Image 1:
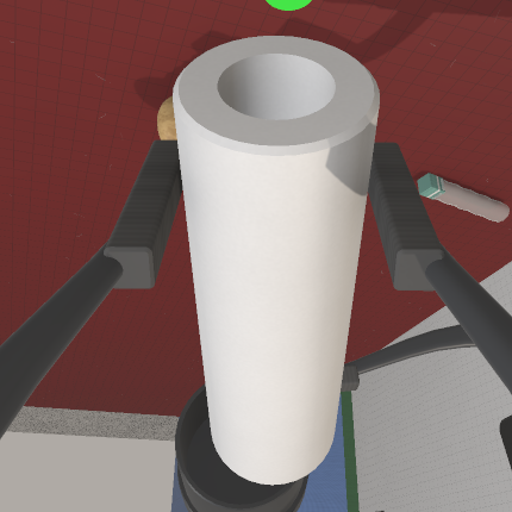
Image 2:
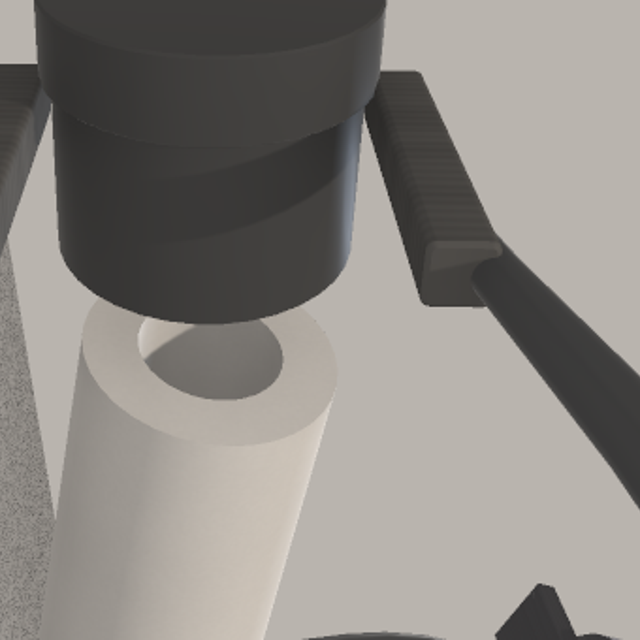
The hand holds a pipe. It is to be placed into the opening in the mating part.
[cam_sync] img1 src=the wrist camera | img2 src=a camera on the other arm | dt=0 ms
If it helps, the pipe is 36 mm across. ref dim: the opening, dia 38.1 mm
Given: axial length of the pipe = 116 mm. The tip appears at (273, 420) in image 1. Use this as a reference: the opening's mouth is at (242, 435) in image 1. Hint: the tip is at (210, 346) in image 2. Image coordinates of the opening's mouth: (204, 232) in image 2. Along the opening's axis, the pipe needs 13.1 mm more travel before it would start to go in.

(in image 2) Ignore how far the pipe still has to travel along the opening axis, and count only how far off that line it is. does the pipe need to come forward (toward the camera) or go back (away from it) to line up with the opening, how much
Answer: back, 9 mm
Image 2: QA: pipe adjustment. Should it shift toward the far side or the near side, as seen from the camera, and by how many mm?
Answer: Far side, 9 mm
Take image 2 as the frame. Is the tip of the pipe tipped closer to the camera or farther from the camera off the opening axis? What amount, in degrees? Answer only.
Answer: closer, 0.1°
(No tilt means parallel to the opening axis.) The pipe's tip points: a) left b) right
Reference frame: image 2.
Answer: b
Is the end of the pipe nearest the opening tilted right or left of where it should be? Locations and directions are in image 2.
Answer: right
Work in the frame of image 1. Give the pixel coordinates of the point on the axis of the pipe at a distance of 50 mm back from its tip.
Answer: (274, 316)
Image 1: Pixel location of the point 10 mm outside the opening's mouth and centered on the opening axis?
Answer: (242, 423)
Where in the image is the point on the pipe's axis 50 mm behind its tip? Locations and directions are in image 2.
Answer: (159, 588)
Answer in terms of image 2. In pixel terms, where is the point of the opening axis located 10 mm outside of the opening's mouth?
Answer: (203, 289)
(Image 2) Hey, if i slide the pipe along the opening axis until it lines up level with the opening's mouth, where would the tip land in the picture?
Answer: (212, 269)
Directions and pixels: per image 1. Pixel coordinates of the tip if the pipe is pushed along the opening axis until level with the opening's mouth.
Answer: (272, 436)
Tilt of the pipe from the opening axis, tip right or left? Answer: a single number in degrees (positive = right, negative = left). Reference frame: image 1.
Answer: +1.1
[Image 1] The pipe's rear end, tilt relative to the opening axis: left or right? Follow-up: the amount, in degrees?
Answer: left, 1.1°
